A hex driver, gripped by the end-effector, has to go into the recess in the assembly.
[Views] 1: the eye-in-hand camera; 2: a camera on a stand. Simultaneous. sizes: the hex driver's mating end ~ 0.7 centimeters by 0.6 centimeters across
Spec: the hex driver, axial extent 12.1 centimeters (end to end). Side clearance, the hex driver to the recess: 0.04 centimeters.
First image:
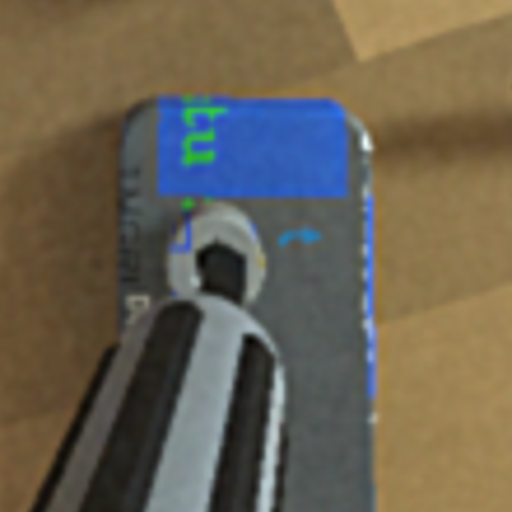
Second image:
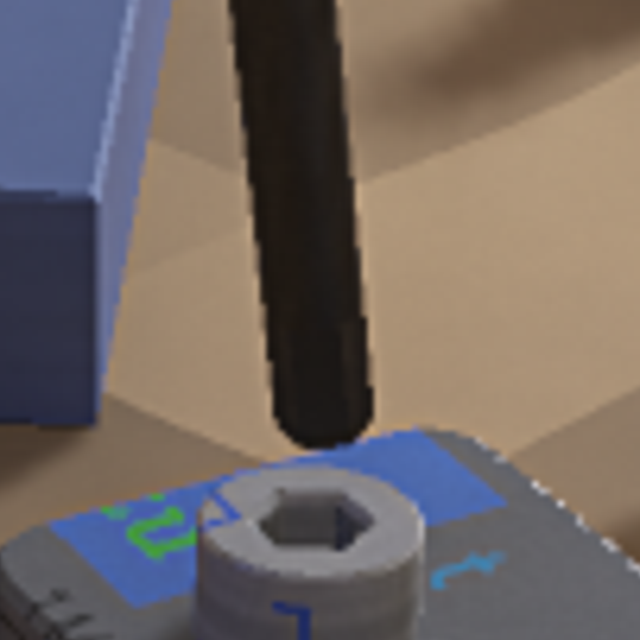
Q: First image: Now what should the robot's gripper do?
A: Tilt the hex driver's back end 8° to the right, pivoting on its leading end. Shift the hex driver 2 mm to the left and 1 mm away from the viewer. Then push it straight in.
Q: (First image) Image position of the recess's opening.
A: [214, 266]
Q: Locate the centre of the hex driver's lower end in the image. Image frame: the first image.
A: [228, 266]
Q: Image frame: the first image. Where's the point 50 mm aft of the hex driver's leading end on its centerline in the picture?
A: [197, 380]
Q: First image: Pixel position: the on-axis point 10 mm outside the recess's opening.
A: [218, 285]
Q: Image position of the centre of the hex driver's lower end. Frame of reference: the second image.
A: [325, 428]
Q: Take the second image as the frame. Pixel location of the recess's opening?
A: [310, 519]
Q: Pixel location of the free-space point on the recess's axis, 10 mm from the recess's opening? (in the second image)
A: [316, 392]
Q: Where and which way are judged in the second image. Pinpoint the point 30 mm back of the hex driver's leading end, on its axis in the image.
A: [286, 38]
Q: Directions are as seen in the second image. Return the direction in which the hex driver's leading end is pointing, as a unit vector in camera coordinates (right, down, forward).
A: [0.06, 0.77, 0.63]
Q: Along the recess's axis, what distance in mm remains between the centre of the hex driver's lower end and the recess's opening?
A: 6 mm
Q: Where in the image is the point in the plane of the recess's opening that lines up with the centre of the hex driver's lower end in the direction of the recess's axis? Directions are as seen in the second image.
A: [322, 502]
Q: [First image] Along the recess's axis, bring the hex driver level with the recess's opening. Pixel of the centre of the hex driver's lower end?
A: [226, 256]
